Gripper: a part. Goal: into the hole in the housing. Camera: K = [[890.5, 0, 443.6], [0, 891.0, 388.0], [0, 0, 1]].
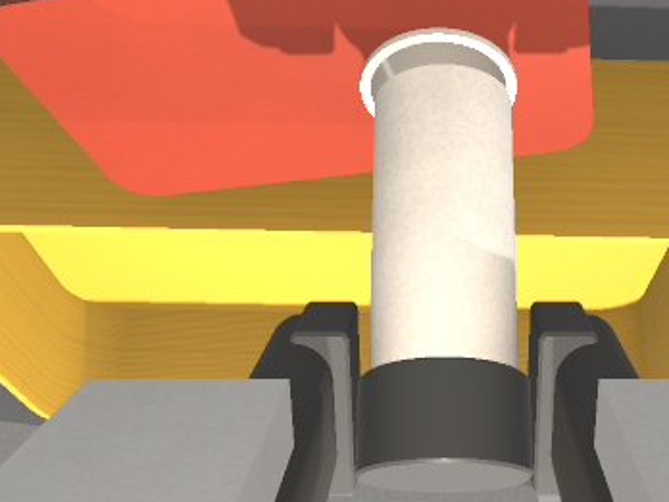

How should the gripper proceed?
Tilt the part's tail end 6° closer to the camera, pivoting on its tip. Shift the part 0.7 mm left and 0.6 mm farther from the camera. Then push it straight in.
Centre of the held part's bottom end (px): (442, 106)
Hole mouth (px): (438, 91)
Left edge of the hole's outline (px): (370, 91)
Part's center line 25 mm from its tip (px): (443, 247)
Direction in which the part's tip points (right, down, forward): [0.00, -0.96, 0.27]
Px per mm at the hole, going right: 6.0
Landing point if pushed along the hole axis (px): (442, 89)
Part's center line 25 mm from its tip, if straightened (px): (442, 239)
